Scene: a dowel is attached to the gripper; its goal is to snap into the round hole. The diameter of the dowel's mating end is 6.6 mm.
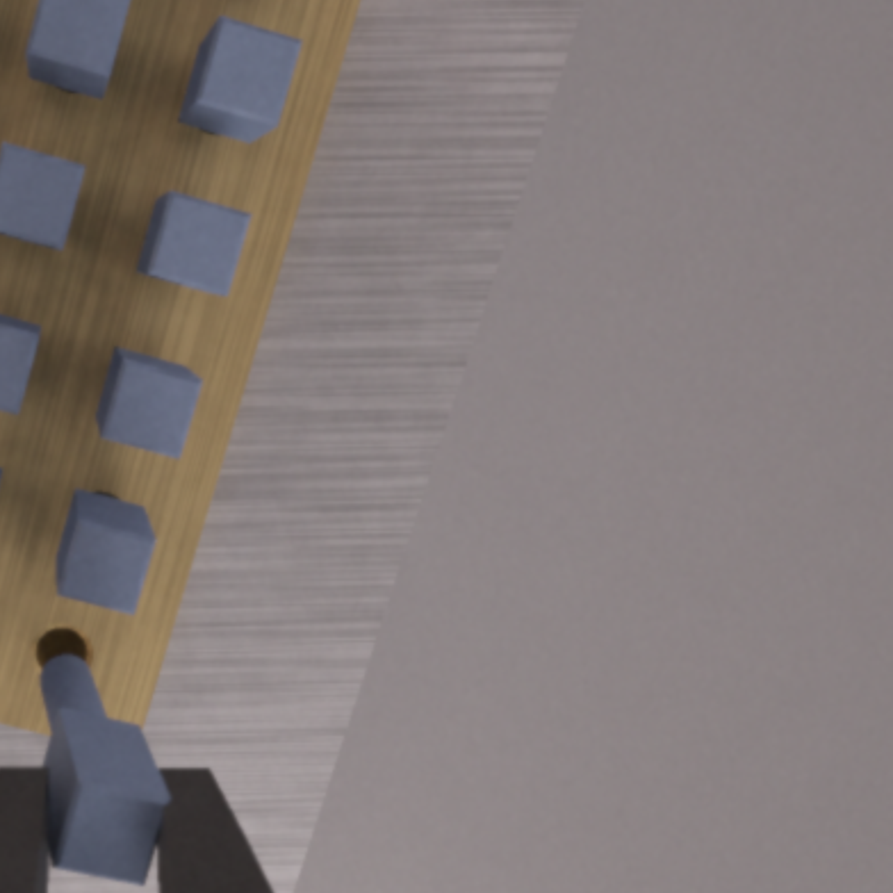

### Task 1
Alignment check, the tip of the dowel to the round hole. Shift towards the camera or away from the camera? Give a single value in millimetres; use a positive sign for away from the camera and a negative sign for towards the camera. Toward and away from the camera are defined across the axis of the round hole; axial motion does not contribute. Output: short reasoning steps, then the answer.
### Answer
Tip at [65, 680], round hole at [61, 654]
Gap along the axis ≈ 7.3 mm
Pushed straight in, it lands at [65, 662]
Its miss has a component of 8.1 px away from the camera
Scale that way ≈ 7.34 px/mm
Offset = 8.1 / 7.34 = 1.1 mm
Answer: -1.1

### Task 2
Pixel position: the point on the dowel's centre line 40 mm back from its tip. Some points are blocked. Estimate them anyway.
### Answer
[106, 815]

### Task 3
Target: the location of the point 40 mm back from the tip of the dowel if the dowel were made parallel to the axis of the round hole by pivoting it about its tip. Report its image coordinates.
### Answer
[69, 817]
